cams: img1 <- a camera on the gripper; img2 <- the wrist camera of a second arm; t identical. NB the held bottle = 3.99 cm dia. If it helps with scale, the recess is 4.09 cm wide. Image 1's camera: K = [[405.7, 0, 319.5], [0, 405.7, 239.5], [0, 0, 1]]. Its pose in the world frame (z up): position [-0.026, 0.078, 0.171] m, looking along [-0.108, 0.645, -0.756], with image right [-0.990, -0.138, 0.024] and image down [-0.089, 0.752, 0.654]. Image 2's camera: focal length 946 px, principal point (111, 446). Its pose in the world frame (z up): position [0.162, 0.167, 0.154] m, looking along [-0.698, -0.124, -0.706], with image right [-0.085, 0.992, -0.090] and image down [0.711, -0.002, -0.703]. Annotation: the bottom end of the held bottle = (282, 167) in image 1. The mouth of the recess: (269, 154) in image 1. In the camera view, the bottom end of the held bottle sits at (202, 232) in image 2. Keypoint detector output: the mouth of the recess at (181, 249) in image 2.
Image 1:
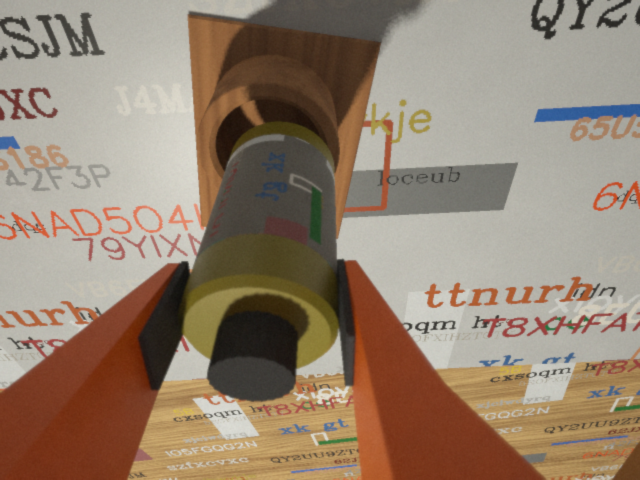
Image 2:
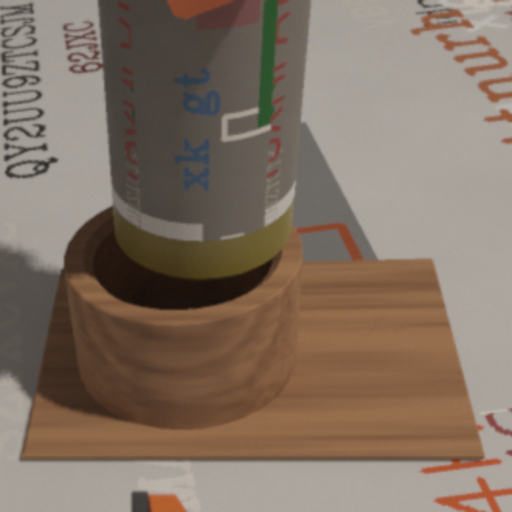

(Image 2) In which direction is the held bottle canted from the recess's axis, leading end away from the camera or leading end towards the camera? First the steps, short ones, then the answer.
If it were straight, the held bottle would be seen about 57° from end-on
It's seen about 56° from end-on
Its back end leans 57 - 56 = 1° towards the camera, so its leading end points away from the camera
Answer: Away
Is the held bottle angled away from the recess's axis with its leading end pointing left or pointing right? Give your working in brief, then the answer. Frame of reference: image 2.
Leading end at (202, 232)
30 mm back along its center line: (203, 108)
If it were straight, that would be at (198, 106)
The difference has a component of 4.0 px right
At about 4.89 px/mm, that's 4.0 / 4.89 = 0.8 mm
Its back end leans asin(0.8 / 30) = 2° that way, so its leading end points left
Answer: Left
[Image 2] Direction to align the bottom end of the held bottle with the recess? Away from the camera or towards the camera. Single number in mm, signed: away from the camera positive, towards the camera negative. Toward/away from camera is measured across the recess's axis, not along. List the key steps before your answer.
Image 2: leading end at (202, 232), recess at (181, 249)
Image 1: leading end at (282, 167), recess at (269, 154)
Let g be the gap along the axis, d the offset away from image 2's camera, and s the offset to the right in image 2
s ≈ 4.8 mm
In image 2 it looks 3.7 mm out along the axis: 0.83 g + 0.55 d - 0.01 s = 3.7
In image 1 it looks 5.9 mm across the axis (right is positive): 0.99 d + 0.11 s = 5.9
Solving: g = 0.9 mm, d = 5.4 mm
Answer: -5.4
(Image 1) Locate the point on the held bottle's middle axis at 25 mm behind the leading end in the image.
(277, 206)
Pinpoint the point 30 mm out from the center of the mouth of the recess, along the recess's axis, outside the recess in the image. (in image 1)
(262, 199)
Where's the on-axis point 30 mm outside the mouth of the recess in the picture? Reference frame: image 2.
(176, 124)
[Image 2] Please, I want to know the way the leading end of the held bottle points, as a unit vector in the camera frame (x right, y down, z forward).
[0.06, 0.68, 0.73]
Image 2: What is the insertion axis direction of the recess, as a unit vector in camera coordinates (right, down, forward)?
[0.09, 0.70, 0.71]
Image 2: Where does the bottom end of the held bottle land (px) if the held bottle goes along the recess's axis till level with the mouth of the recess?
(202, 235)
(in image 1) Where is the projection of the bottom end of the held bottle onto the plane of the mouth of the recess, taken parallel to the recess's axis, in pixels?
(282, 166)
